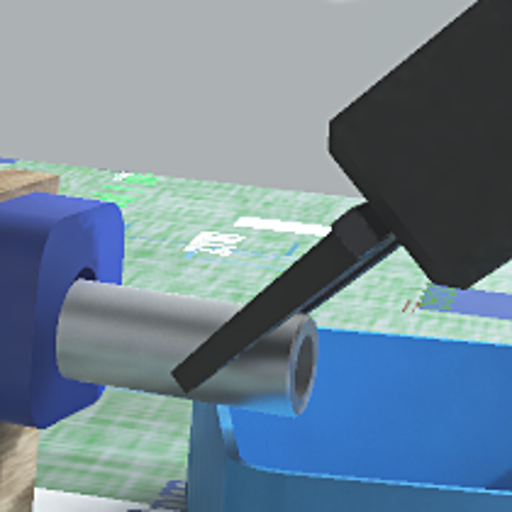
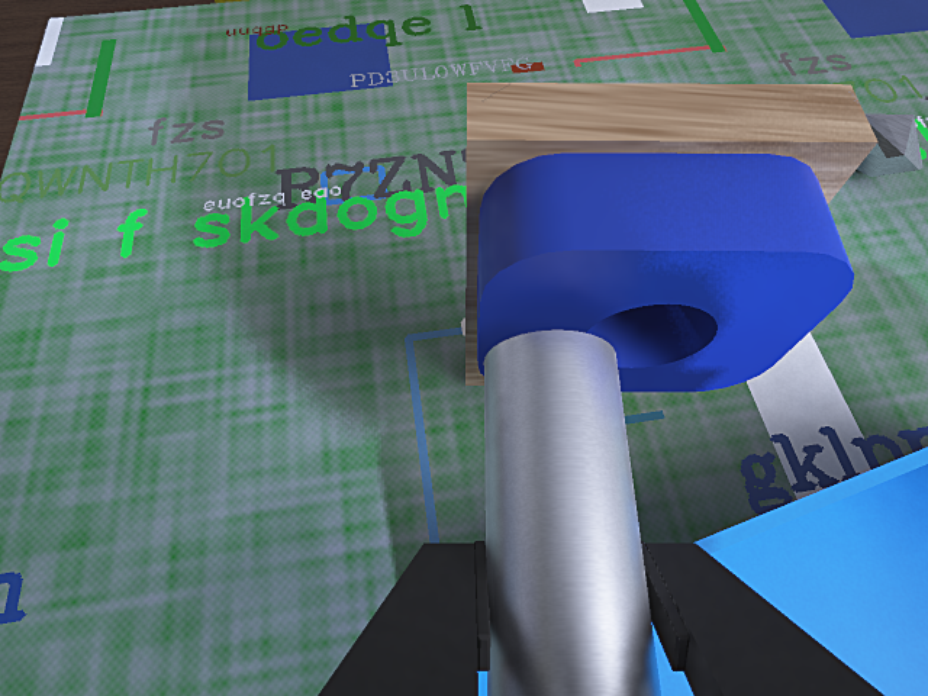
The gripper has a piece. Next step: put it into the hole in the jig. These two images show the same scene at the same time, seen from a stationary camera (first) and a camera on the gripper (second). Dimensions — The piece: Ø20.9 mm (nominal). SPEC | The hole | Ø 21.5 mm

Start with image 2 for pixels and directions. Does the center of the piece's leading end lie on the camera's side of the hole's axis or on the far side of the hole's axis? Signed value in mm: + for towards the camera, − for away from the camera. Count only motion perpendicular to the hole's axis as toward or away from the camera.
4.8

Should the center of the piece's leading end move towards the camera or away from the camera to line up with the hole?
away

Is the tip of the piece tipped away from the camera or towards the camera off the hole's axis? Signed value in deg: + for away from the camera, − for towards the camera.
0

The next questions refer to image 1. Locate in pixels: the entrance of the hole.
[80, 316]

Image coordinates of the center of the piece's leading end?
[74, 328]

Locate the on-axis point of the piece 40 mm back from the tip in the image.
[258, 359]

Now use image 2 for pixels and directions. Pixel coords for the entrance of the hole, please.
[647, 339]

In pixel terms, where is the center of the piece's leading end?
[549, 362]

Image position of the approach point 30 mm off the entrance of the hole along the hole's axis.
[678, 526]

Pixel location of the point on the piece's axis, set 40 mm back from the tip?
[568, 643]

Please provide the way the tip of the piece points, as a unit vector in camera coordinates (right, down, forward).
[0.01, -0.88, 0.47]

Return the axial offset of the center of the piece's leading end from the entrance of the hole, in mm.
4.8 mm

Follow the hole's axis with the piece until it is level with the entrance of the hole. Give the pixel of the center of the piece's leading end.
[547, 336]

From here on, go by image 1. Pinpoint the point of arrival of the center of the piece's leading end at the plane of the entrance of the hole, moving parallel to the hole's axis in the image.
[53, 325]
